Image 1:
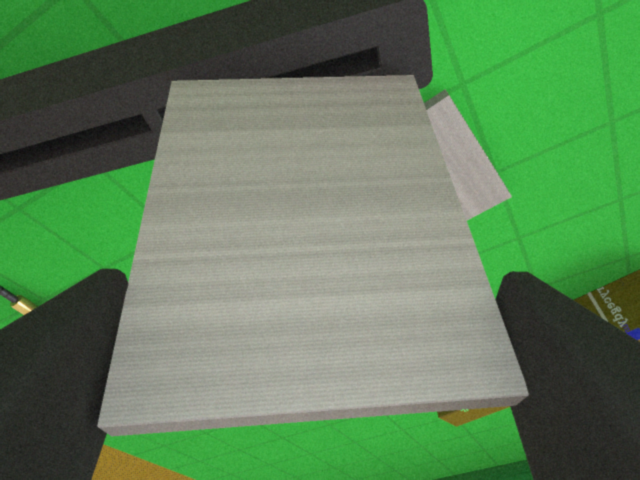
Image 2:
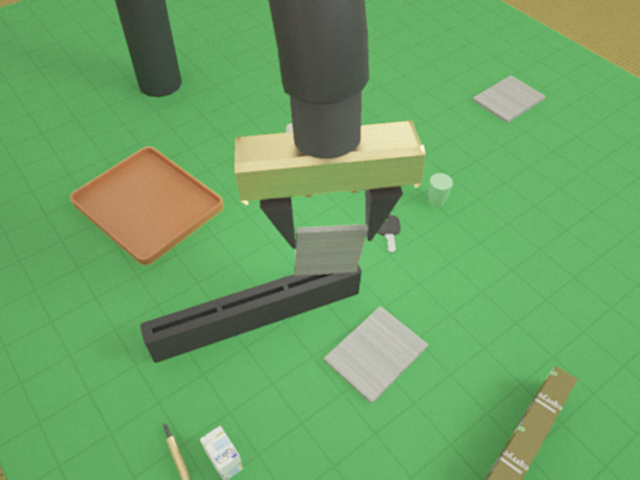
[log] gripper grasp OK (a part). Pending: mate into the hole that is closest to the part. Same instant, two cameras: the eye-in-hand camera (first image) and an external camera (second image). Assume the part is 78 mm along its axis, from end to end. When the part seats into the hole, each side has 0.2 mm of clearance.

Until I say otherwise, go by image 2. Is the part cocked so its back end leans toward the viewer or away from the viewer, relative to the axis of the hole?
Toward

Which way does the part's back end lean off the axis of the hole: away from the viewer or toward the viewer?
Toward

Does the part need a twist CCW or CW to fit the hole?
It needs a 15.9° twist CCW.

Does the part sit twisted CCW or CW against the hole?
It sits twisted 15.9° CW.

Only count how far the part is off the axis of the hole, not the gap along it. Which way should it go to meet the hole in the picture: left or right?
Left

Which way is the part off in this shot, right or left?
It's off to the right.

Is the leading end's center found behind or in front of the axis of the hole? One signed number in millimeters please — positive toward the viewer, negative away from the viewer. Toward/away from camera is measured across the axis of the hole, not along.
-3.5

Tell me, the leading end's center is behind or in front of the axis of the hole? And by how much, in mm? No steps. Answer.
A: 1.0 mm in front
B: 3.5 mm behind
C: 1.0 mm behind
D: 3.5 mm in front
B

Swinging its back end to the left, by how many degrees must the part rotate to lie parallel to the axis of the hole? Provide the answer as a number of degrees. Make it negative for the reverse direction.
3.3

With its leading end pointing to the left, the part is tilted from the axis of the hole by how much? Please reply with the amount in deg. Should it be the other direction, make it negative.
3.3
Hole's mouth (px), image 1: [265, 89]
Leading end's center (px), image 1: [295, 86]
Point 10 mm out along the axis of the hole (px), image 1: [263, 109]
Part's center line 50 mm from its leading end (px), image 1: [307, 253]
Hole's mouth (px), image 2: [317, 276]
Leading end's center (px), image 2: [325, 271]
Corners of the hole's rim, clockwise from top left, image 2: [287, 284], [345, 265], [347, 269], [288, 288]
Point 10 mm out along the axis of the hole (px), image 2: [317, 270]
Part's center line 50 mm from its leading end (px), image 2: [329, 245]
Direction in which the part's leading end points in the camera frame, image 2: [-0.07, 0.50, 0.86]
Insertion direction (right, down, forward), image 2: [-0.01, 0.62, 0.79]
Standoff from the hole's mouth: 3.5 mm
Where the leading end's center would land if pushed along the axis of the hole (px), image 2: [325, 273]
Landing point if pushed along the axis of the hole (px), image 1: [295, 80]
